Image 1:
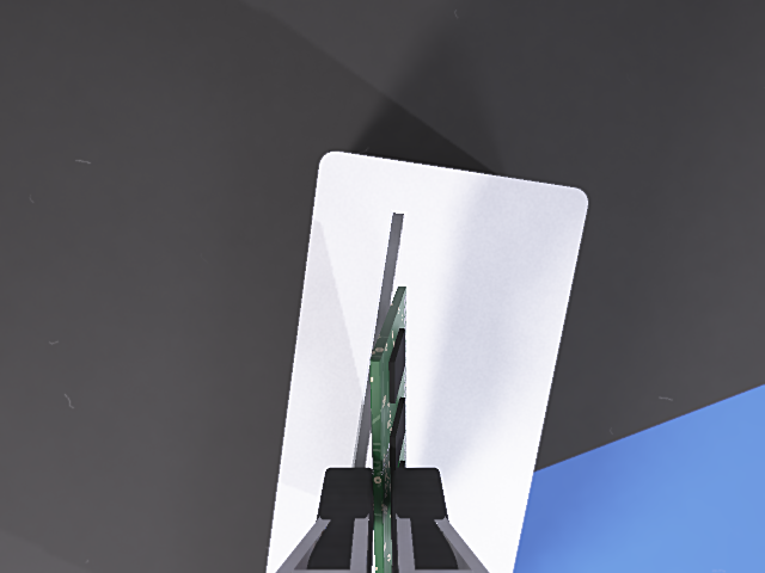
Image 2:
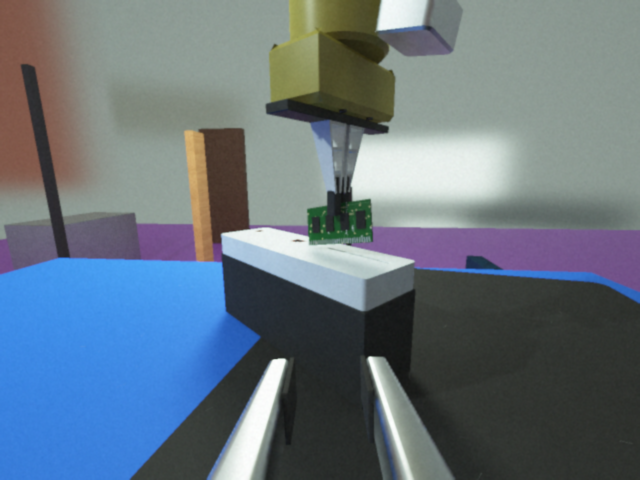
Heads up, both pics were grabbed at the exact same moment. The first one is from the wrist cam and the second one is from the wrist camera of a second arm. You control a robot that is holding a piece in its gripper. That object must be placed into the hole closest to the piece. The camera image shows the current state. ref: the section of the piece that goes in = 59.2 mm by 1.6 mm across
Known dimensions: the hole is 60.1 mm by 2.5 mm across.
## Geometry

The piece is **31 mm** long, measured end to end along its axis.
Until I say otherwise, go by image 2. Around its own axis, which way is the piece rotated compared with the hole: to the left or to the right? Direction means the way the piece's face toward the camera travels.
Right

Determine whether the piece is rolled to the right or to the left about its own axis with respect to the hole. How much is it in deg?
Right, 9°

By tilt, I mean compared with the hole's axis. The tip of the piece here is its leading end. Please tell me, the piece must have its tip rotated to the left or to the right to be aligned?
To the left.

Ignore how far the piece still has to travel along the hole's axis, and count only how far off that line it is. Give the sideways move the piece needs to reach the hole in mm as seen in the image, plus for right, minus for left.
+13.2 mm

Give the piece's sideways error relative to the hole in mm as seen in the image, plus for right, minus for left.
-13.2 mm

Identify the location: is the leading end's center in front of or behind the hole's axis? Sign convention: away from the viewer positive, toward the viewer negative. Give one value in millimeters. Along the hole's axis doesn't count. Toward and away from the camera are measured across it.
2.5

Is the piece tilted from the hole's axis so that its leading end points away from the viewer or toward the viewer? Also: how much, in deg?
Toward, 14°
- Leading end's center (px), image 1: (402, 419)
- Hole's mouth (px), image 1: (377, 352)
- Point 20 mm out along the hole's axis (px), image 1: (376, 382)
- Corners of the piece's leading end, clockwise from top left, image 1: (398, 290), (406, 290), (406, 530), (399, 530)
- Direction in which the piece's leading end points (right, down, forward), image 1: [0.16, -0.35, 0.92]
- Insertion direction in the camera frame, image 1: [0.00, -0.18, 0.98]
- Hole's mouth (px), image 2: (355, 254)
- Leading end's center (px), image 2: (338, 244)
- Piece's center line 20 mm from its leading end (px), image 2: (337, 217)
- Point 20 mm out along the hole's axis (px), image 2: (356, 228)
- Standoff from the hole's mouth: 7.5 mm
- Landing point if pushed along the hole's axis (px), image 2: (338, 253)
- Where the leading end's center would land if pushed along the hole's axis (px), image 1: (401, 406)
